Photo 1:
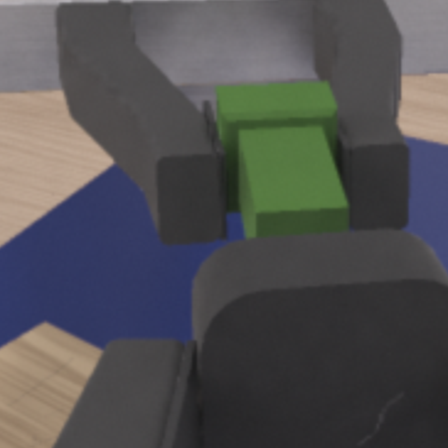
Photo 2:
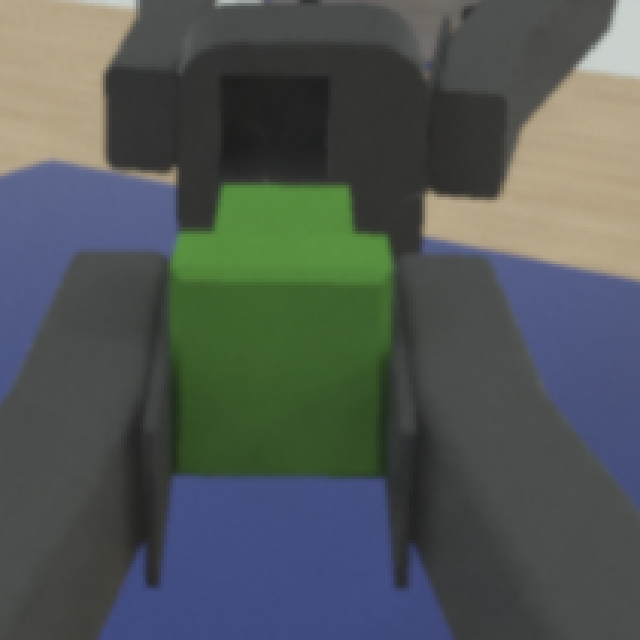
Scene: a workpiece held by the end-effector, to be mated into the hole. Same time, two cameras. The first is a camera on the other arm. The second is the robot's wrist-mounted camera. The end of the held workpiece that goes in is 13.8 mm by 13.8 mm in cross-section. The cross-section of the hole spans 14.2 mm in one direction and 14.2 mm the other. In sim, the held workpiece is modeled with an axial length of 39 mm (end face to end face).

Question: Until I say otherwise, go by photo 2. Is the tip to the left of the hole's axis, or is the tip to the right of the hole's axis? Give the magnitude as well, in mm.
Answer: right, 1.6 mm

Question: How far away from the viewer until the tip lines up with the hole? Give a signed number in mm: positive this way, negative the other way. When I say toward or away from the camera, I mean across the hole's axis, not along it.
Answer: -2.6

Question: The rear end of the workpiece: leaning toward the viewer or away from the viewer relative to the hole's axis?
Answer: toward

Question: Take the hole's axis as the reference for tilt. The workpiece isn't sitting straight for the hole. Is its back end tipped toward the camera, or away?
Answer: Toward
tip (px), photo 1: (301, 249)
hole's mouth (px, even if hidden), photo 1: (346, 313)
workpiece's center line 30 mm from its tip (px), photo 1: (277, 155)
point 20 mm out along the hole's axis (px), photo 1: (321, 253)
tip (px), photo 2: (285, 246)
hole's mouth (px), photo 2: (274, 127)
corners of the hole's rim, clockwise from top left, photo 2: (218, 74), (330, 75), (328, 178), (218, 177)
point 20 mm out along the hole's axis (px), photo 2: (272, 192)
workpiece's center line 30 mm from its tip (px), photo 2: (281, 340)
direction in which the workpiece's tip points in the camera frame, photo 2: [-0.01, -0.16, 0.99]
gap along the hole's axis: 28.4 mm
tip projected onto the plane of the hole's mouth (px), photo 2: (286, 146)
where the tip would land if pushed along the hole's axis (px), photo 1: (334, 332)

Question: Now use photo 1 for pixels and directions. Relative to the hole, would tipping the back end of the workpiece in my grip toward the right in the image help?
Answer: No

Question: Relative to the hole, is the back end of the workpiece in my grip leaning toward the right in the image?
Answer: Yes
